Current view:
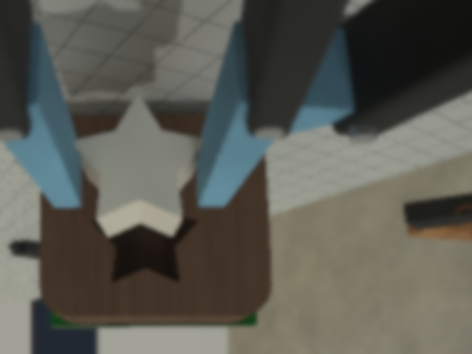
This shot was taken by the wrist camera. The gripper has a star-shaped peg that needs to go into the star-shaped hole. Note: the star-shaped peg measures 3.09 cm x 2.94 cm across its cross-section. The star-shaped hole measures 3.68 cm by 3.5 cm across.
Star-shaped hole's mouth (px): [145, 237]
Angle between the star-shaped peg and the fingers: 5°
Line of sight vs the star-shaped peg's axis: 9°
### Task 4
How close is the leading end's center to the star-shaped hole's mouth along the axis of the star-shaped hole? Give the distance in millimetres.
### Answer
Hard to tell when looking along the axis: about 18 to 39 mm. A side view would settle it.
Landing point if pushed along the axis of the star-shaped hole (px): [140, 213]
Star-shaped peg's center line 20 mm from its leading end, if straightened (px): [139, 171]
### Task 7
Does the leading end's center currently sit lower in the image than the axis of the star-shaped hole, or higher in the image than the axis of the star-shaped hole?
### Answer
Higher
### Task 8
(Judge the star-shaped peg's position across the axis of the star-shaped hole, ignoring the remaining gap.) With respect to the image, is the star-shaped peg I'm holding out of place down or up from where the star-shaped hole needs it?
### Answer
up
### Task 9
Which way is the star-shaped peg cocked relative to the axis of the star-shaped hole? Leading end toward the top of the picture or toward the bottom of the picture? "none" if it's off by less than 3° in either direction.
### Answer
Up
